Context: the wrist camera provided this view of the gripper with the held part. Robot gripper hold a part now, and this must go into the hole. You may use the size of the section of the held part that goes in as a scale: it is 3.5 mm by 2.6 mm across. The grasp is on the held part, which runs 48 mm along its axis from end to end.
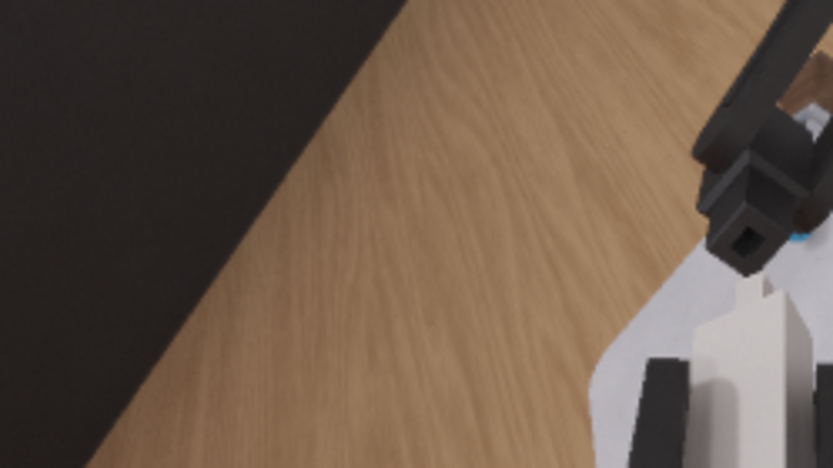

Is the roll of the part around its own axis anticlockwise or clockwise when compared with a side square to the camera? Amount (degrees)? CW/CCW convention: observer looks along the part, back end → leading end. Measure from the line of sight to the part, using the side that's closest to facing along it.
Hard to tell from this view: somewhere between 4° anticlockwise and 35° anticlockwise. I'd look again from closer, or from another side.
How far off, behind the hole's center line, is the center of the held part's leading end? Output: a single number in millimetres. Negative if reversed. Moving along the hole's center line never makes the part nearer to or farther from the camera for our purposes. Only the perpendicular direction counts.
0.6
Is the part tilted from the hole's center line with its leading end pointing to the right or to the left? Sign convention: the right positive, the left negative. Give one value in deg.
-2
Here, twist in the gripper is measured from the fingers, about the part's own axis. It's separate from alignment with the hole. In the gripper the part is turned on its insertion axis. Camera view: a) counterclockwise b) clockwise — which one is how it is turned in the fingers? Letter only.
a
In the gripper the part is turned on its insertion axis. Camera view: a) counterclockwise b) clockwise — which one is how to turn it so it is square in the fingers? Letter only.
b
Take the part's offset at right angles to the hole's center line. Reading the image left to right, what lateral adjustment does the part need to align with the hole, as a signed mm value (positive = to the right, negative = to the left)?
-1.4 mm
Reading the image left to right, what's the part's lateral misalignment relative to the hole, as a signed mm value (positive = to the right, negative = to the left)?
+1.4 mm
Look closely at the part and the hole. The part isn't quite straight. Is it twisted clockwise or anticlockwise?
clockwise
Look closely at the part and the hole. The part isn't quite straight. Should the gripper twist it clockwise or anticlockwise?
anticlockwise
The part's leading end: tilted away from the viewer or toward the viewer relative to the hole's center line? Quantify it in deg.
Toward, 2°
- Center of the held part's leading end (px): (755, 284)
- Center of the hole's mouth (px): (748, 243)
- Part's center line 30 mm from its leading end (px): (749, 439)
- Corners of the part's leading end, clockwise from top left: (736, 281), (763, 269), (773, 287), (746, 299)
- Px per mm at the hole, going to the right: 8.3
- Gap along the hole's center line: 9.2 mm
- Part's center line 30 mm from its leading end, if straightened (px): (740, 430)
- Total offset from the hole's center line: 1.5 mm
